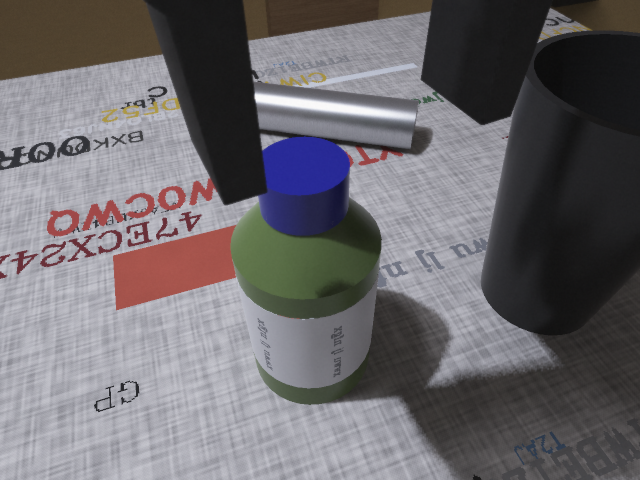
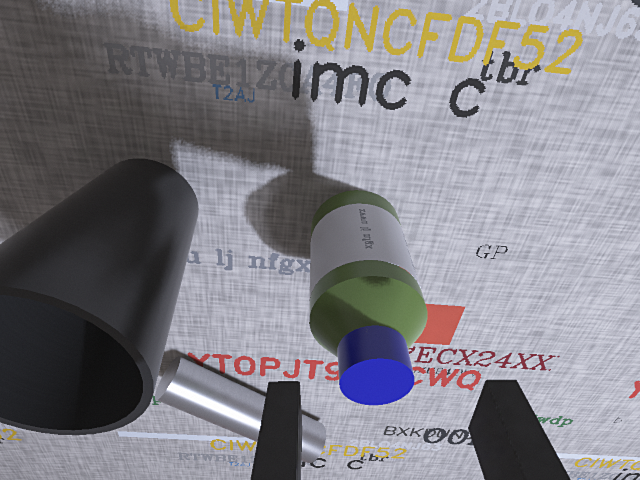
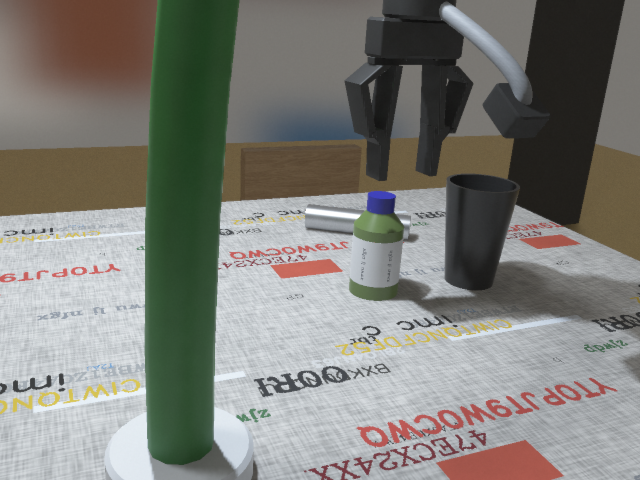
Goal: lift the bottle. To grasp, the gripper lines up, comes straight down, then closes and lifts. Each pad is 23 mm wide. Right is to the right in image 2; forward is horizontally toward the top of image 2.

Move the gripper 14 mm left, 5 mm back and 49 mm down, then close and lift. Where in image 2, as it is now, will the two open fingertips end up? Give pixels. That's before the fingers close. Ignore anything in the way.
[269, 301] and [396, 300]

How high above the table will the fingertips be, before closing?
82 mm

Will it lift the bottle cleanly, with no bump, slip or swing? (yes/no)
no
